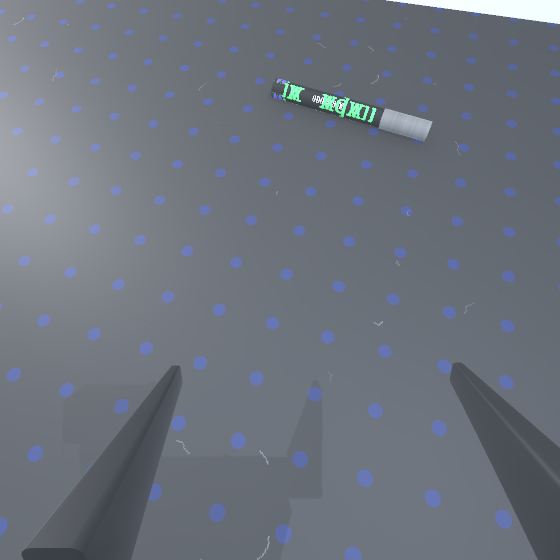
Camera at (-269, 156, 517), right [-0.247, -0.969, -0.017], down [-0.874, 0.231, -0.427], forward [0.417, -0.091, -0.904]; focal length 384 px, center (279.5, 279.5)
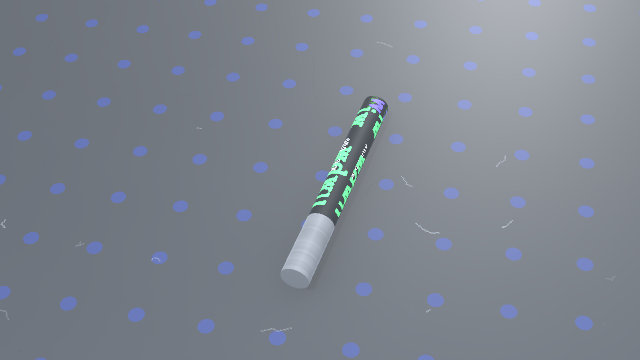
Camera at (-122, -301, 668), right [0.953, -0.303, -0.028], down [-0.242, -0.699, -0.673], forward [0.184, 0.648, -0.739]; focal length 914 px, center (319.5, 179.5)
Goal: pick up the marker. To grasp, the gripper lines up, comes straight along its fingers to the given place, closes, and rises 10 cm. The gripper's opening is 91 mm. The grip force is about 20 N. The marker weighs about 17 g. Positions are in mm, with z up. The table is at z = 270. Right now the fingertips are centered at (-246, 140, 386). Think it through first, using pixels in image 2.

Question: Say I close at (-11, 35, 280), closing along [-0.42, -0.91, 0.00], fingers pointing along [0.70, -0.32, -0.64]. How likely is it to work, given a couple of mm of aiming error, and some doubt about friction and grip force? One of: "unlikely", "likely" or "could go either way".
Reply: Open fingertips: (337, 240) and (353, 123)
Their height above the table: 10 mm
Way in: a finger hits the marker at (313, 233).
Answer: unlikely
